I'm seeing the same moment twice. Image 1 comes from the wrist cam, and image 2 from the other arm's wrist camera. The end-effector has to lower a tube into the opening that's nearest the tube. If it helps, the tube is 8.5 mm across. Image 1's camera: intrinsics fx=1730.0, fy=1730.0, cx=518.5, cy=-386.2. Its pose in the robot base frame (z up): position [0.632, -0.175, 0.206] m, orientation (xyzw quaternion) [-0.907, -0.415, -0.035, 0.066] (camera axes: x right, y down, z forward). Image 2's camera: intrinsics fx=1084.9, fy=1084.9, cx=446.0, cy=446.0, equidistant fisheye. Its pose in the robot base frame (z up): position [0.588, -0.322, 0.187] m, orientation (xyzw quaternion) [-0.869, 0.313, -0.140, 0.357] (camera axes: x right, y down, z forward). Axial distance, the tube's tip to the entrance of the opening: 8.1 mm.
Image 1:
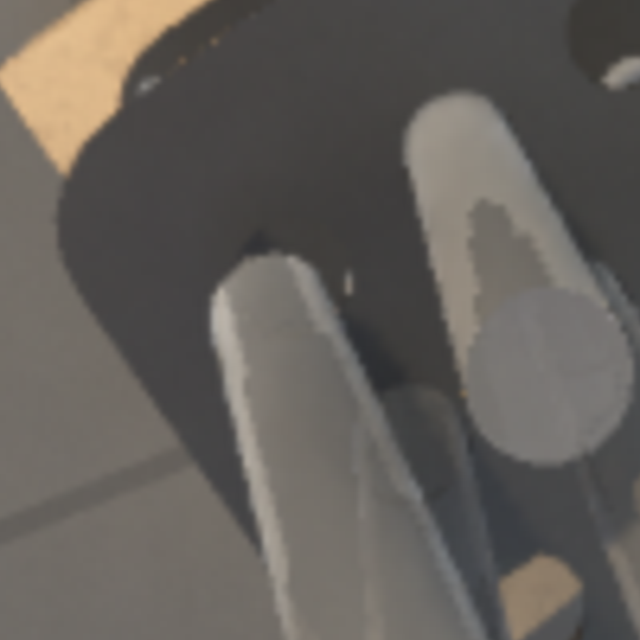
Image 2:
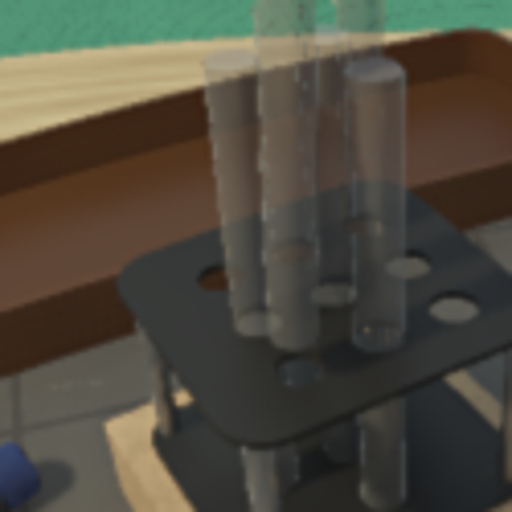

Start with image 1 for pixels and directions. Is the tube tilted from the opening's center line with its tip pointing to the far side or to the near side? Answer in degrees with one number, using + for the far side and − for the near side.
-1
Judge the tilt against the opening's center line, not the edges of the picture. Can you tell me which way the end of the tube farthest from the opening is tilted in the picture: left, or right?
Right
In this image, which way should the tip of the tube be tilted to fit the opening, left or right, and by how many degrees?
Right, 8 degrees
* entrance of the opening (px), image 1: (293, 277)
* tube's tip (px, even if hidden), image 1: (269, 309)
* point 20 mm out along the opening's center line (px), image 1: (290, 364)
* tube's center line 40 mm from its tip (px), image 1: (356, 562)
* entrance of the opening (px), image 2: (299, 368)
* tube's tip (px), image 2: (294, 337)
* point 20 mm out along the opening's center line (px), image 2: (291, 273)
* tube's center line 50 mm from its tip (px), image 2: (286, 41)
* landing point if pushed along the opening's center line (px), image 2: (298, 375)
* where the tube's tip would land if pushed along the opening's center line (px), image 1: (271, 277)
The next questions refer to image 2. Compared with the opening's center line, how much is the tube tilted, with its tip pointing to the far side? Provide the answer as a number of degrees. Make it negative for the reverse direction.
-7
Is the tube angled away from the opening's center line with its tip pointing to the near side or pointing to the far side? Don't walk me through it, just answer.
near side
